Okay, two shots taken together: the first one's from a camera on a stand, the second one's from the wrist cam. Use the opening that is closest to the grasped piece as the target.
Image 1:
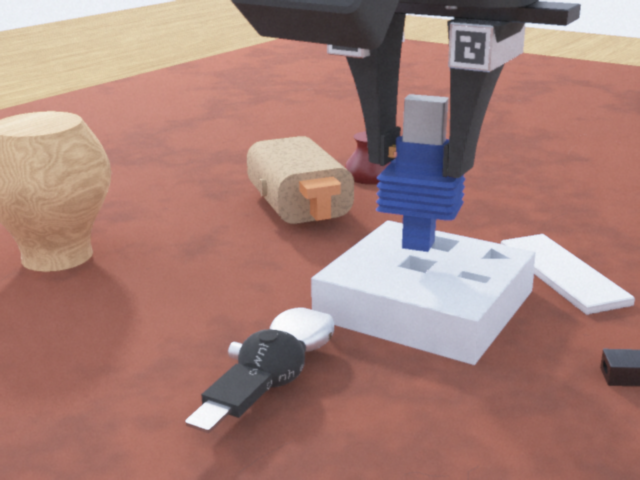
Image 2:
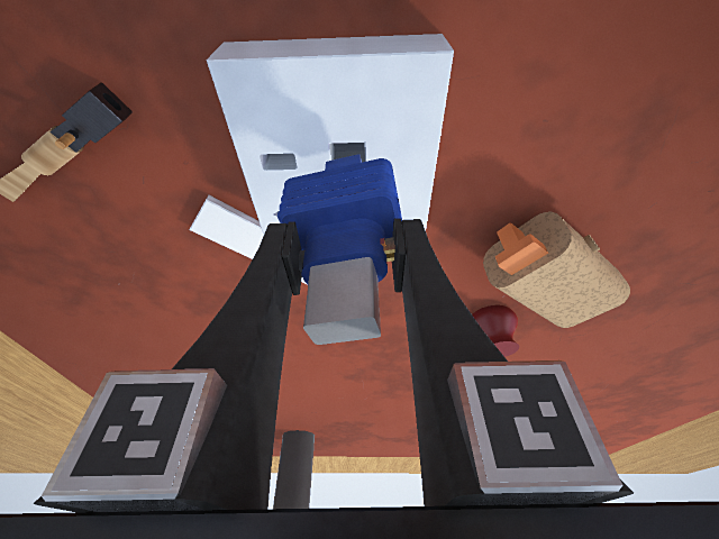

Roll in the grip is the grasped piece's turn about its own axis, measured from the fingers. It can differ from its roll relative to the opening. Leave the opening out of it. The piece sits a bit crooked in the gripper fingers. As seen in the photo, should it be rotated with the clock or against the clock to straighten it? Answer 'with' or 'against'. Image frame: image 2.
with

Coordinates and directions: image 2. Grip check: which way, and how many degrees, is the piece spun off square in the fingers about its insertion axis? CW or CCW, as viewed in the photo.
CCW 11.9°

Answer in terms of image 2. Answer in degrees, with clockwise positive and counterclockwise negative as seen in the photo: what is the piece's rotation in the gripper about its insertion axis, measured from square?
-11.9°

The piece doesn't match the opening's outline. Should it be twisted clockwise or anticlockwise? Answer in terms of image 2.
clockwise

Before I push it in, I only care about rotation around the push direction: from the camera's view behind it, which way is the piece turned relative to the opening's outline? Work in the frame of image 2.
Counterclockwise

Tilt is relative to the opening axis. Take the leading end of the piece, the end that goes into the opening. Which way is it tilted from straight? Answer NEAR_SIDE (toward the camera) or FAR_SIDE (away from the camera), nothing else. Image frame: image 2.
NEAR_SIDE

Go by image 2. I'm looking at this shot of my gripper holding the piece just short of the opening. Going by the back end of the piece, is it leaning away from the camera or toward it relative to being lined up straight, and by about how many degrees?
Away from the camera, 2.0°
